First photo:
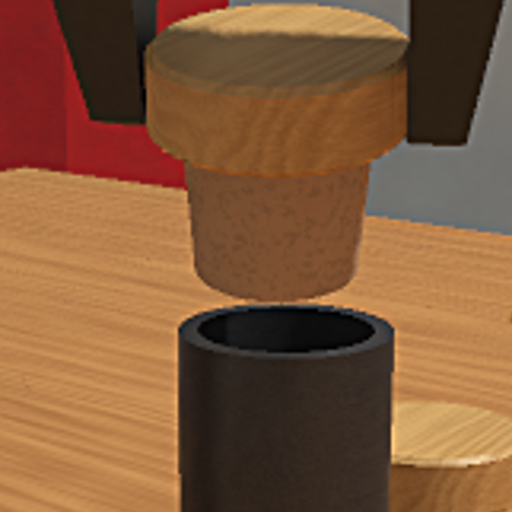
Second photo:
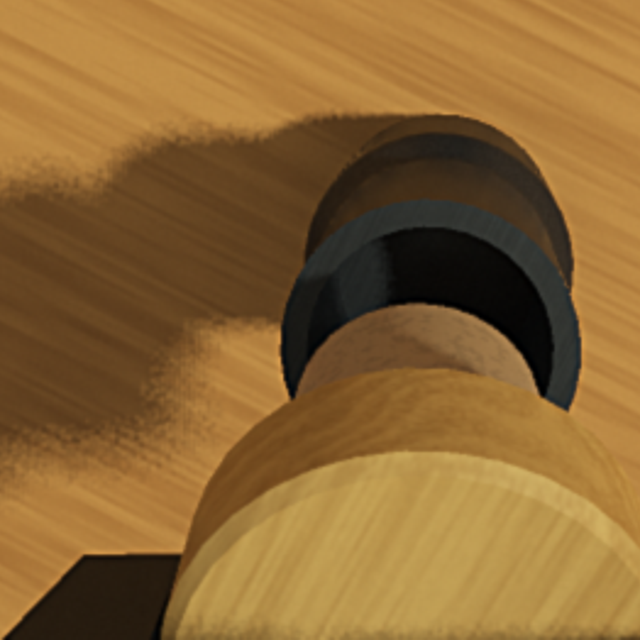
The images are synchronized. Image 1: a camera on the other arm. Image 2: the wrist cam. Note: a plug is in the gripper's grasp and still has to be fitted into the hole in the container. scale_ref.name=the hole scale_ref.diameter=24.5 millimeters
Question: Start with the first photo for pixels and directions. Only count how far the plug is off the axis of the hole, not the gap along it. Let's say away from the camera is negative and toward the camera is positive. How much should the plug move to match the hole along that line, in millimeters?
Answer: -2.9 mm
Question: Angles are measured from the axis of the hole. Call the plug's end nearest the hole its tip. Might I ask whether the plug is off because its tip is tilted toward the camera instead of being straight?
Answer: No
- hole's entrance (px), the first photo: (285, 329)
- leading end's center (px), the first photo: (276, 264)
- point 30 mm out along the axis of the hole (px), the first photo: (288, 112)
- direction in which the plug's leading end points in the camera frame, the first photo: [0.04, 0.87, 0.49]
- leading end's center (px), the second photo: (417, 415)
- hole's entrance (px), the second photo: (429, 349)
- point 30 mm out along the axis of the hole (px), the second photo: (417, 471)
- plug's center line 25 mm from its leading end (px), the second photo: (419, 621)
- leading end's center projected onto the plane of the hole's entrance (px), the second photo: (421, 380)
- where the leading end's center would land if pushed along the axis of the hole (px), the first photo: (275, 334)
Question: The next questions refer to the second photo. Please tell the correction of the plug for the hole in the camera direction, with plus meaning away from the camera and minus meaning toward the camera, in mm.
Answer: -3.2 mm
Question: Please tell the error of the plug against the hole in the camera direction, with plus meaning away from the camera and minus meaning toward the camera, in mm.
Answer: +3.2 mm
